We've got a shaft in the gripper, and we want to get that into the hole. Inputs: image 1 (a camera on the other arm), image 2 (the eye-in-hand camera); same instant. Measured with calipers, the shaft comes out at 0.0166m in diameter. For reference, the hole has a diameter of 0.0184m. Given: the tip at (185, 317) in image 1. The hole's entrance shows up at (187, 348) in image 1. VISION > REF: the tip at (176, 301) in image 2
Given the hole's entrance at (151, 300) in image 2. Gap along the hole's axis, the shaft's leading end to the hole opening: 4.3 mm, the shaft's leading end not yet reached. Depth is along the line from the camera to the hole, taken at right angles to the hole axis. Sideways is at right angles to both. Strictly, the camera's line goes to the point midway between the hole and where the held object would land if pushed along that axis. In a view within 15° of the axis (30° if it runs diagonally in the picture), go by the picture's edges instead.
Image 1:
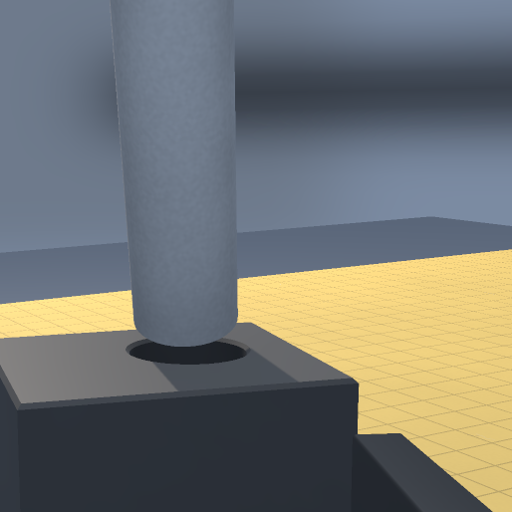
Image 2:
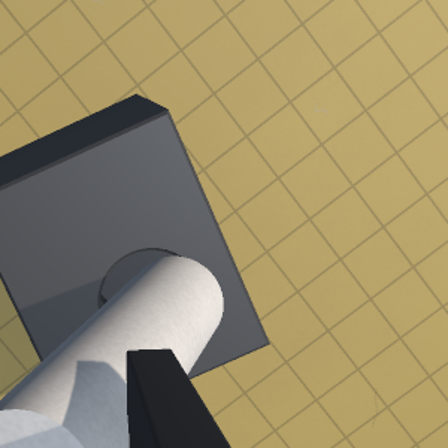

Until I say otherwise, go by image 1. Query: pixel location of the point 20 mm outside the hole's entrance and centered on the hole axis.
(187, 222)

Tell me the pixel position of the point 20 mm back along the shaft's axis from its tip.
(180, 205)

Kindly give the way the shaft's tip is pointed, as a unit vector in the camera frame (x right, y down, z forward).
[0.09, 0.85, 0.52]

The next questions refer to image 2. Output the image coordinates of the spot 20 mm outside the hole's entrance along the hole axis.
(166, 333)

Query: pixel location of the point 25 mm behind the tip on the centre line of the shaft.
(141, 344)

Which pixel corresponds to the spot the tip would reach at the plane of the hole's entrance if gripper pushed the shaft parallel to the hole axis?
(173, 295)

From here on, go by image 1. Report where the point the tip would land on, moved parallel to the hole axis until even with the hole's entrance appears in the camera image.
(185, 342)

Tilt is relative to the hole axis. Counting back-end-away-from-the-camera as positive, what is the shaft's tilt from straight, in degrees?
-21.3 degrees

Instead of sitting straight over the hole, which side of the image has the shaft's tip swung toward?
Right

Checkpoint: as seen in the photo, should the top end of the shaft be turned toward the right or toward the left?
right

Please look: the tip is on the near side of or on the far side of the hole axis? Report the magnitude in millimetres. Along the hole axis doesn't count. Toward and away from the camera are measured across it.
4 mm to the far side

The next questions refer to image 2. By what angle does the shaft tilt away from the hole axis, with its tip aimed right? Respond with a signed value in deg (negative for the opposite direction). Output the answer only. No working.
19.1
